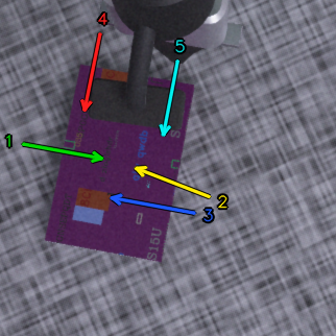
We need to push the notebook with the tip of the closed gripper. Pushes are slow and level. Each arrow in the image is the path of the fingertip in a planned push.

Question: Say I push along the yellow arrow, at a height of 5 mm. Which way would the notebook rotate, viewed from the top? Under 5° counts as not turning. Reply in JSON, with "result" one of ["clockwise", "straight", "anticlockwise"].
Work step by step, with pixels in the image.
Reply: The push goes from (209, 196) to (136, 168).
In the image, it goes mostly left.
The center of mass is at (120, 163).
The push's line passes through the center of mass.
Pushing left, through the center of mass, slides it with almost no turn.
Answer: {"result": "straight"}
